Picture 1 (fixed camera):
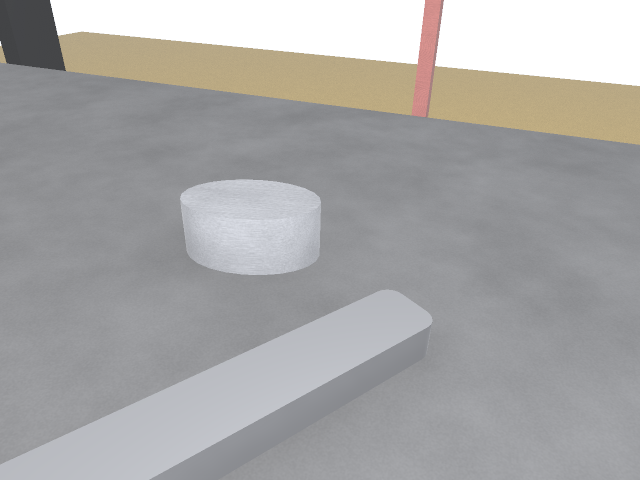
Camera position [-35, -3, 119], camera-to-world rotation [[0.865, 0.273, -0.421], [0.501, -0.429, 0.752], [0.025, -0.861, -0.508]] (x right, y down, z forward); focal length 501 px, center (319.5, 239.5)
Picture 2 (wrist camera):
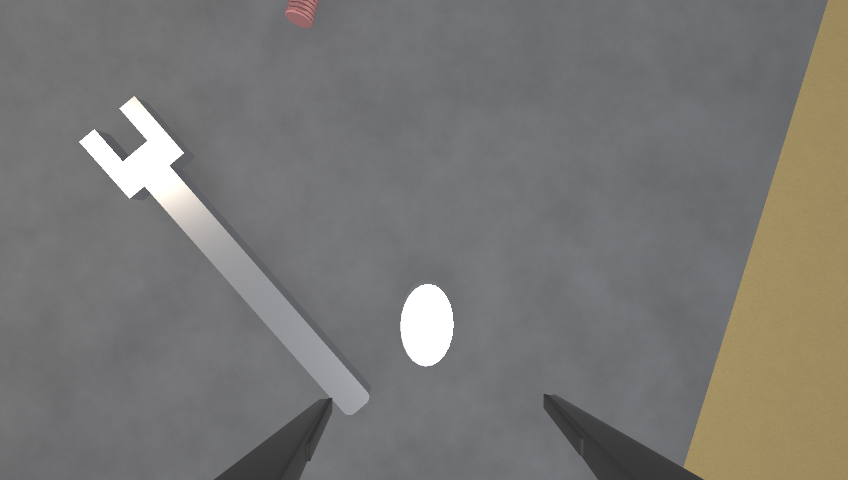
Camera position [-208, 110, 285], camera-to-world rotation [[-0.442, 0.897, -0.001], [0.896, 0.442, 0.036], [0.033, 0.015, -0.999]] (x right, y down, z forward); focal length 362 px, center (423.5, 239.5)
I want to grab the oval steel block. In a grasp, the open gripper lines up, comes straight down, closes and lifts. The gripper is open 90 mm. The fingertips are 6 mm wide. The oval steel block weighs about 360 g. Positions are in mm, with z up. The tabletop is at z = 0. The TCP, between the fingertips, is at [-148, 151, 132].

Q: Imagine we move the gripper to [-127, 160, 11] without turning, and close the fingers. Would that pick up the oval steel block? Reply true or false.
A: false

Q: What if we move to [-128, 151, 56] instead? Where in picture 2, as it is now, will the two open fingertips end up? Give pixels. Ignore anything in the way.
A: [344, 376] and [486, 374]
